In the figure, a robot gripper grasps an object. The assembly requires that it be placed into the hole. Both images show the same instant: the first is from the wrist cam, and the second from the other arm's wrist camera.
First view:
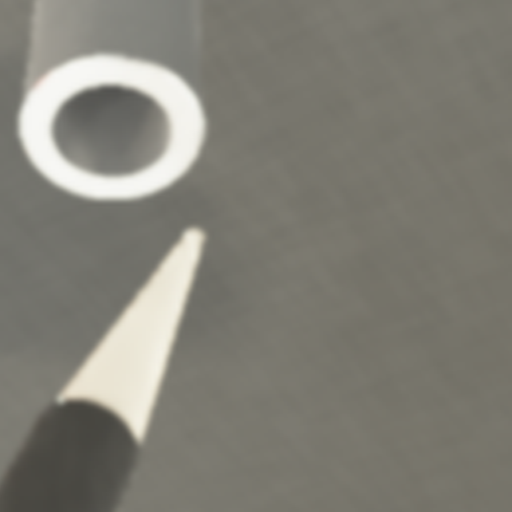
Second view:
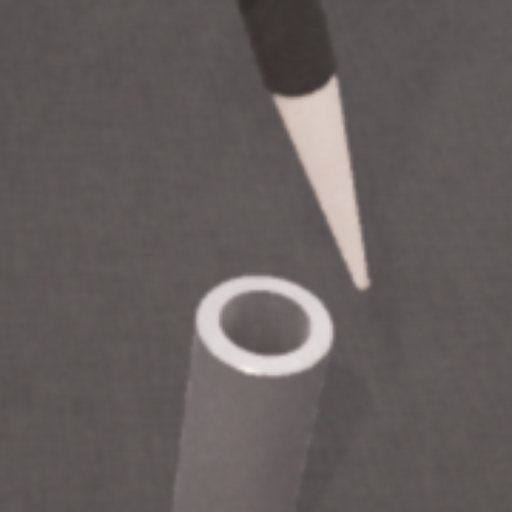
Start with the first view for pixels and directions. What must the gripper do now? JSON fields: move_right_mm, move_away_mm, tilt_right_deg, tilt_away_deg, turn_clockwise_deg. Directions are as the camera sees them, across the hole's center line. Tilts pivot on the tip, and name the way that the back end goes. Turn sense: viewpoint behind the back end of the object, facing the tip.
{"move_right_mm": -12.1, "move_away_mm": -13.9, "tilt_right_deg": 14, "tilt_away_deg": 17, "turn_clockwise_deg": 0}
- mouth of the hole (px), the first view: (111, 132)
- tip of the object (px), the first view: (195, 236)
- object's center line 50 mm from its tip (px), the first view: (96, 426)
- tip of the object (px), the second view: (362, 284)
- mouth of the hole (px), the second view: (265, 322)
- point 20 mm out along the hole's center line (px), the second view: (279, 242)
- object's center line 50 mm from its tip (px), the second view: (304, 88)
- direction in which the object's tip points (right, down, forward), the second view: [0.26, 0.66, 0.70]
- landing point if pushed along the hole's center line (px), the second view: (356, 310)
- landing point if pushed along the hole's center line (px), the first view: (194, 205)
